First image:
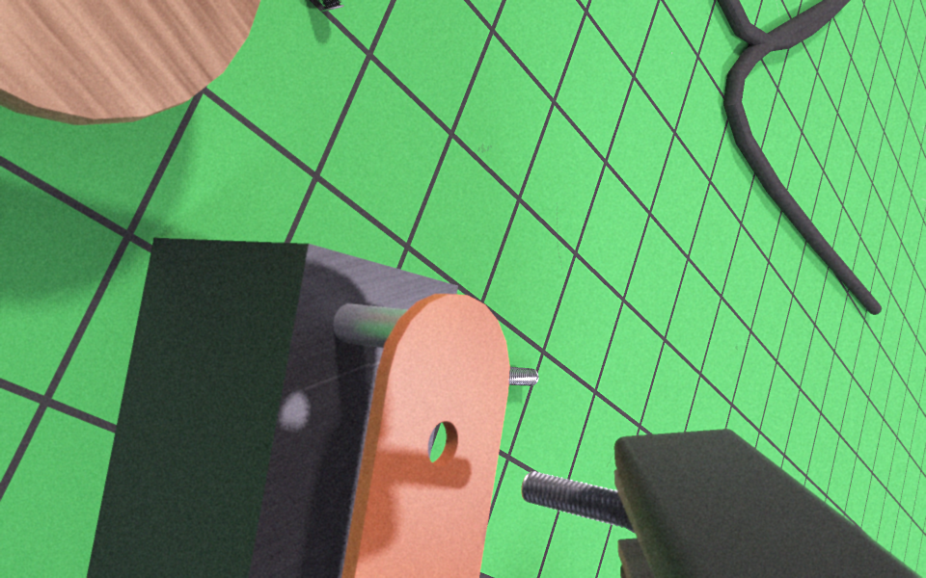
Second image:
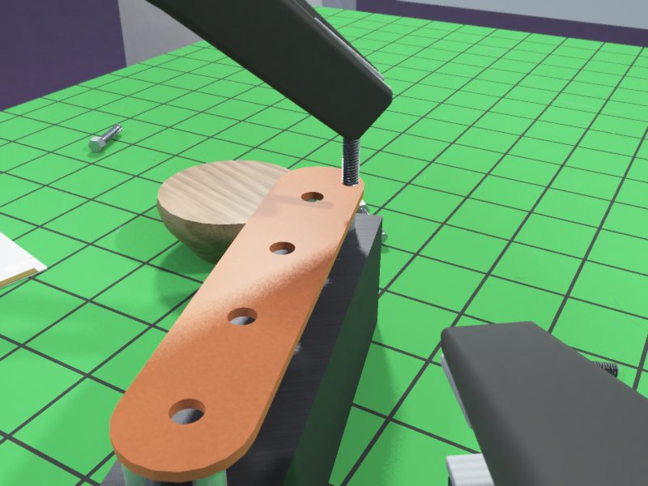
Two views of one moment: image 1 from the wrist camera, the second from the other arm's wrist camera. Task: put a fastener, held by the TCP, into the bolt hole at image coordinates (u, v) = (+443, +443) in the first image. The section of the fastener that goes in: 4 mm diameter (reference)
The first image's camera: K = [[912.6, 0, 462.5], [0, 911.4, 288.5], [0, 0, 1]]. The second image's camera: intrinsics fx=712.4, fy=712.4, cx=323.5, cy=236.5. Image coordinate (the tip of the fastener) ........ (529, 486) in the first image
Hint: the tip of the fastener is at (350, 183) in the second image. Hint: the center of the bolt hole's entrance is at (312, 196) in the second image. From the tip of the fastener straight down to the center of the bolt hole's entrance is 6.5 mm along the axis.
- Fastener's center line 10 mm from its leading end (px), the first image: (598, 503)
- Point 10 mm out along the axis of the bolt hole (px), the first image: (508, 458)
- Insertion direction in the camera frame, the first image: [-0.75, -0.06, 0.65]
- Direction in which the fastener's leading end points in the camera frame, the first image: [-0.75, -0.06, 0.65]
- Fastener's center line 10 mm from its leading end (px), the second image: (351, 142)
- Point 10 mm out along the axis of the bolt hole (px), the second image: (312, 158)
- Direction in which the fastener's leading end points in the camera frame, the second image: [0.00, 0.87, 0.49]
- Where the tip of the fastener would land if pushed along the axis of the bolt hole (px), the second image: (349, 208)
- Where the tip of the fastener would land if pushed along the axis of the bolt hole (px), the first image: (489, 476)

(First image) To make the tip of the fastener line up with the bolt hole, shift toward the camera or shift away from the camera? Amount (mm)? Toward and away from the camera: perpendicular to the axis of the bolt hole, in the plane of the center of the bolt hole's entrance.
Toward, 10.4 mm

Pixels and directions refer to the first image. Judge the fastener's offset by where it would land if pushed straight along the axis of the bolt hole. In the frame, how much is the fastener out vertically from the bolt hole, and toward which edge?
2.6 mm, toward the bottom edge

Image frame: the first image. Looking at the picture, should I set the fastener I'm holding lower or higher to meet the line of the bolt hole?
higher
